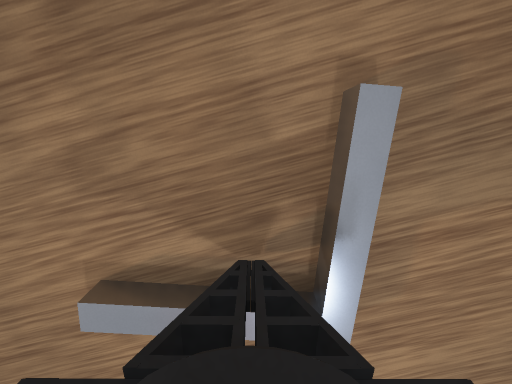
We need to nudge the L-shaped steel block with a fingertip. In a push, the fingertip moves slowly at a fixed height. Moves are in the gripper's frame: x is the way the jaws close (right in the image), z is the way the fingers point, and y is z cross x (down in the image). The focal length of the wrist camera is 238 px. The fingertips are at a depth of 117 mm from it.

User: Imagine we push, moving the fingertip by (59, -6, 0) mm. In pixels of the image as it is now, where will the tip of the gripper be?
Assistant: (372, 255)

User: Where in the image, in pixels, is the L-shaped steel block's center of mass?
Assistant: (274, 268)

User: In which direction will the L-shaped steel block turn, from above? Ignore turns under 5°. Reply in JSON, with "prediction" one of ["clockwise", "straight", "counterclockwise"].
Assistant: {"prediction": "straight"}

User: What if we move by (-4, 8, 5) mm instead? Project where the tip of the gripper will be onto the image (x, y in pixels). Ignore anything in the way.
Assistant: (242, 271)

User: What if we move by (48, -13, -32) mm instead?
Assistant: (388, 288)

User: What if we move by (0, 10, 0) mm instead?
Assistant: (250, 282)
